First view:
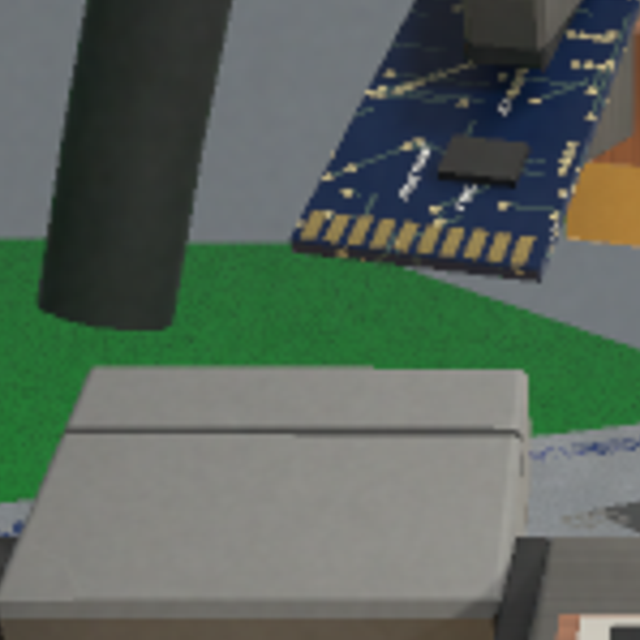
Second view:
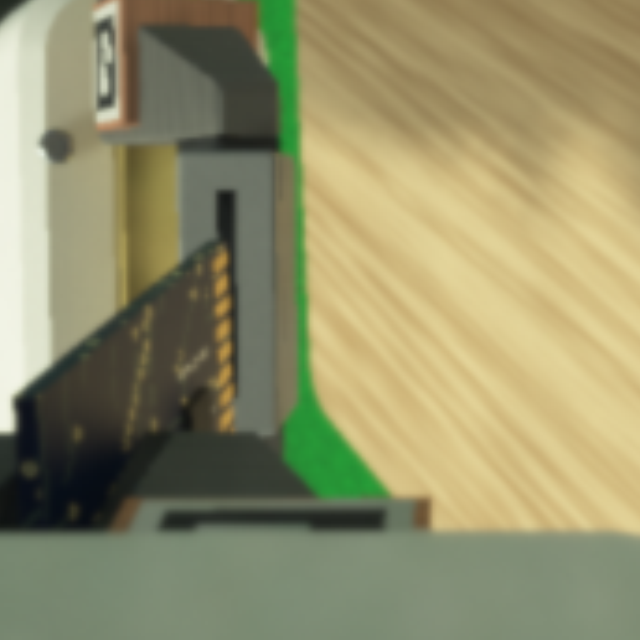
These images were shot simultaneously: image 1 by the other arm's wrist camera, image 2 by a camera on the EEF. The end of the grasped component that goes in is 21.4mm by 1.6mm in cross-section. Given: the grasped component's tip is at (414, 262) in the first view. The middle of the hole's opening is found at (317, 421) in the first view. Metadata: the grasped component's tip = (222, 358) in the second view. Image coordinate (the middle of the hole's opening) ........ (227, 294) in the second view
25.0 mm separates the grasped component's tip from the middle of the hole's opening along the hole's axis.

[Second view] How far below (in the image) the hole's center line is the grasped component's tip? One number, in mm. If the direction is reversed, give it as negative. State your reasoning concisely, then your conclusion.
Tip at (222, 358), hole at (227, 294)
Gap along the axis ≈ 25.0 mm
Pushed straight in, it lands at (255, 332)
Its miss has a component of 37.7 px toward the bottom of the picture
Scale that way ≈ 9.56 px/mm
Offset = 37.7 / 9.56 = 3.9 mm
Answer: +3.9

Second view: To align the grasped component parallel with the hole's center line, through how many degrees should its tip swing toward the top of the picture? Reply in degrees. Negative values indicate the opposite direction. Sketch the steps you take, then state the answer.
Tip at (222, 358)
30 mm back along its center line: (104, 487)
If it were straight, that would be at (162, 406)
The difference has a component of 81.5 px toward the bottom of the picture
At about 14.36 px/mm, that's 81.5 / 14.36 = 5.7 mm
Its rear end leans asin(5.7 / 30) = 11° that way, so its tip points toward the top of the picture
Answer: -11

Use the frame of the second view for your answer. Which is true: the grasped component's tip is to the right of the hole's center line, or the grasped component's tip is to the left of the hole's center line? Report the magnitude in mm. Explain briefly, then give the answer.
Tip at (222, 358), hole at (227, 294)
Gap along the axis ≈ 25.0 mm
Pushed straight in, it lands at (255, 332)
Its miss has a component of 27.8 px right
Scale that way ≈ 9.68 px/mm
Offset = 27.8 / 9.68 = 2.9 mm
Answer: 2.9 mm right

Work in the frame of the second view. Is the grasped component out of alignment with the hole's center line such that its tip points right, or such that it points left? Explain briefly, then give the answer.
Tip at (222, 358)
30 mm back along its center line: (104, 487)
If it were straight, that would be at (162, 406)
The difference has a component of 61.4 px left
At about 14.66 px/mm, that's 61.4 / 14.66 = 4.2 mm
Its rear end leans asin(4.2 / 30) = 8° that way, so its tip points right
Answer: Right

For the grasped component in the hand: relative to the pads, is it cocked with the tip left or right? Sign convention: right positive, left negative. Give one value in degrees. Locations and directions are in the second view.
+8

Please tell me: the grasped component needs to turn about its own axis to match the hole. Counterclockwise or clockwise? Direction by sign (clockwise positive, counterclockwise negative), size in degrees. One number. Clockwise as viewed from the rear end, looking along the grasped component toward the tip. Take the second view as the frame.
-1

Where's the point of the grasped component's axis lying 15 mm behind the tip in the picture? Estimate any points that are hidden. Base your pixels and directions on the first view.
(462, 153)

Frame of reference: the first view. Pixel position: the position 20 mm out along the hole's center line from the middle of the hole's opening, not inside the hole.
(355, 266)

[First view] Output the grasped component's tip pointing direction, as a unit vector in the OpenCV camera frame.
[-0.14, 0.69, -0.71]

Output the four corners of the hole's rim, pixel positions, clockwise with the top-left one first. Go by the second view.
(216, 189), (235, 189), (238, 398), (219, 399)

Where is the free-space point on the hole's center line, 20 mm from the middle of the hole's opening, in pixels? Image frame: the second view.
(198, 309)

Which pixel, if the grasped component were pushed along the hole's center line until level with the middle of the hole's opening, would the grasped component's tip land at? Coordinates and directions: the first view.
(377, 452)

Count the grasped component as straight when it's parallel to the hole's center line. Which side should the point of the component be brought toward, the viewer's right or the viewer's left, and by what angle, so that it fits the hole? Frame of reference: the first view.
The viewer's right, 8°

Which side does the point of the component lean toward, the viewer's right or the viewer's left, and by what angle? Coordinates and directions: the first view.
The viewer's left, 8°
